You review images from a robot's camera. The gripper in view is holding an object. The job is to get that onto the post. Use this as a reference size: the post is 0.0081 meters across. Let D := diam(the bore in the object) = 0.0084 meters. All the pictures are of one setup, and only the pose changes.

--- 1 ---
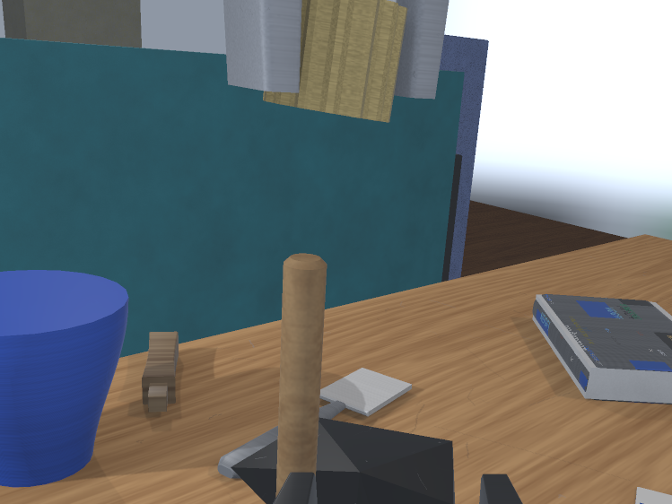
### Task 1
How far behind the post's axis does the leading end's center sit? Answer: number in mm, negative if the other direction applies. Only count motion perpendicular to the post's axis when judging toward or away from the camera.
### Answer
2.3

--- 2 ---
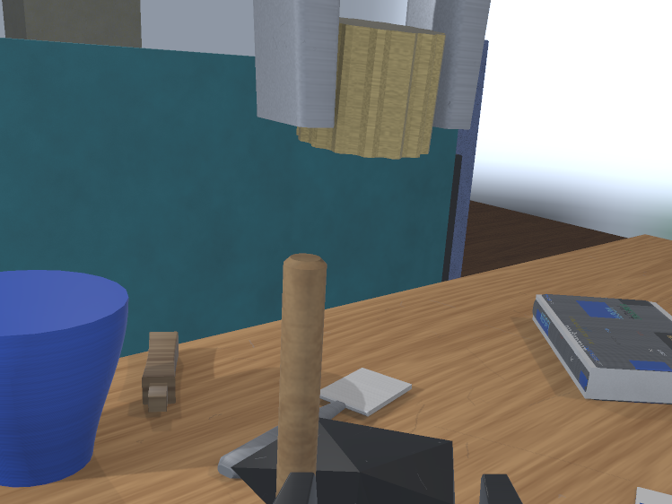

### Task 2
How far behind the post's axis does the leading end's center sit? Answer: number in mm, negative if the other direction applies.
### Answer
-5.0

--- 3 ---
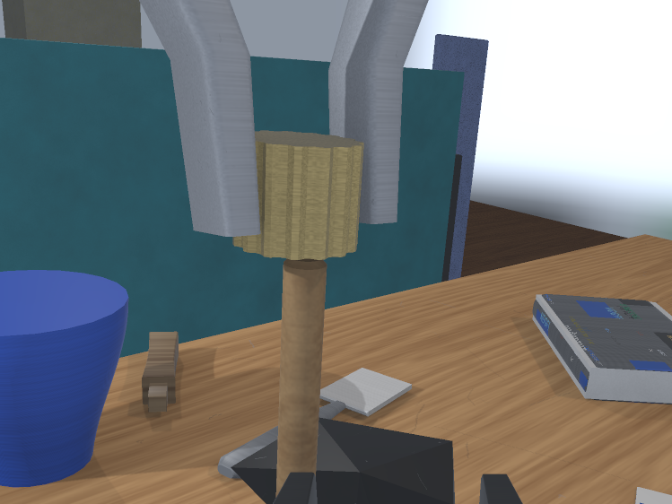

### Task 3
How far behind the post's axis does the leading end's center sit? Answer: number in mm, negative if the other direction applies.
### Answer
-1.3

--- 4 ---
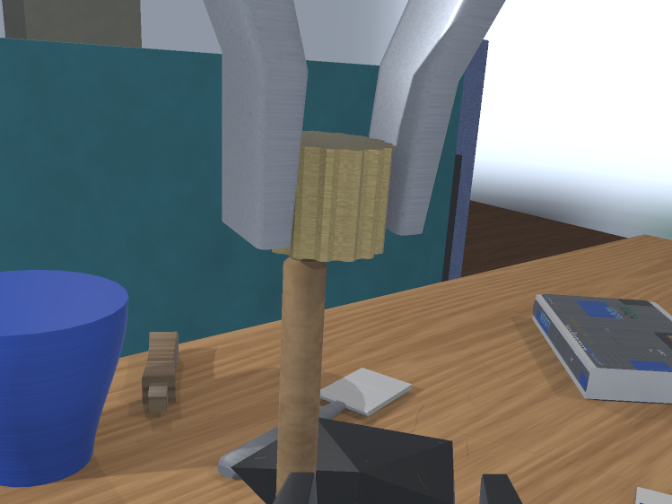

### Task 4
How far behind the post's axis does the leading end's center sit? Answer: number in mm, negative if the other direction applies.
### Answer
-1.7

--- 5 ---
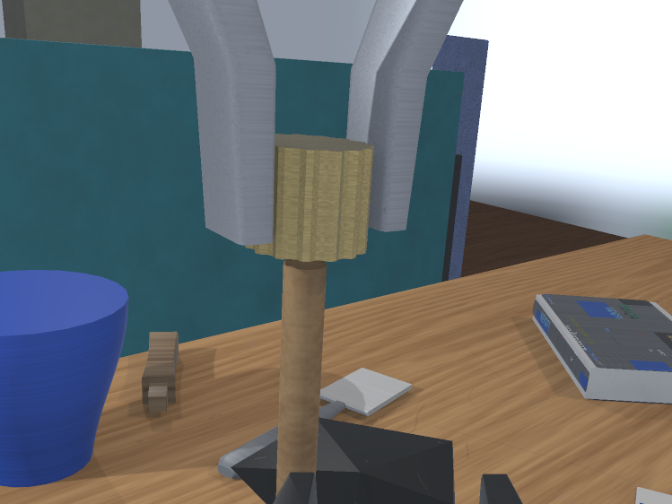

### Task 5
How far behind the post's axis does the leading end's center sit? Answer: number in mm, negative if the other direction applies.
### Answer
0.0

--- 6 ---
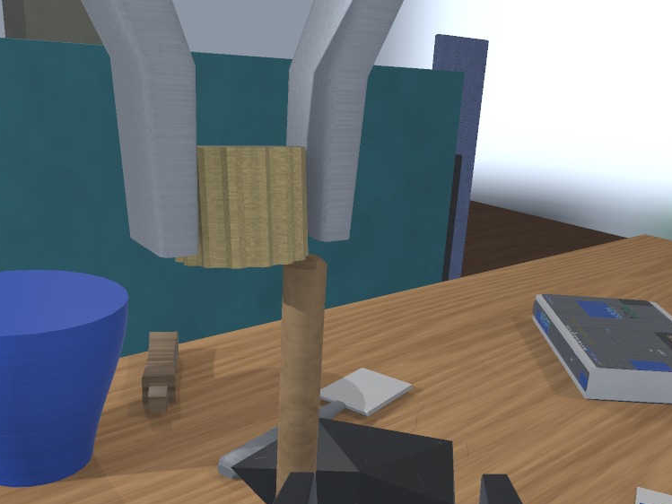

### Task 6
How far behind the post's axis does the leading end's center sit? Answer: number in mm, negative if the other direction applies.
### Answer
-7.1

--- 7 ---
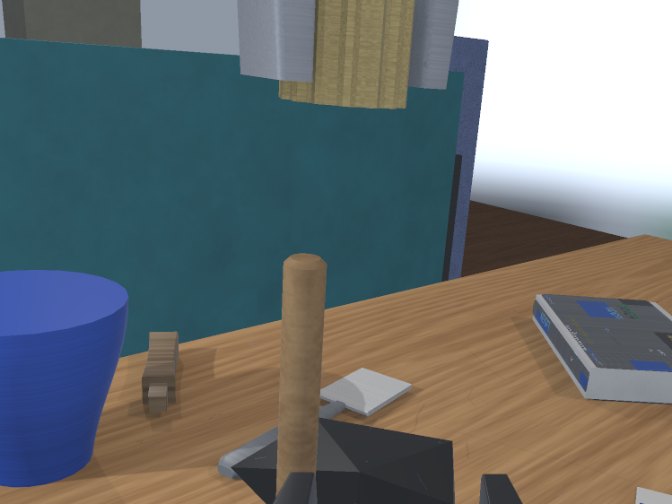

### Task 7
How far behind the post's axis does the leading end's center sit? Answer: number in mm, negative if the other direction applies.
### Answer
3.2

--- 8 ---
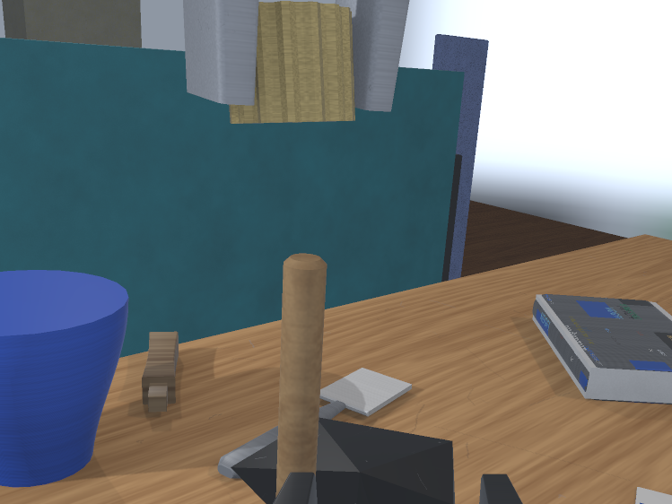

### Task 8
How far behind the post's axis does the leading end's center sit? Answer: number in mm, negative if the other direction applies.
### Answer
6.0
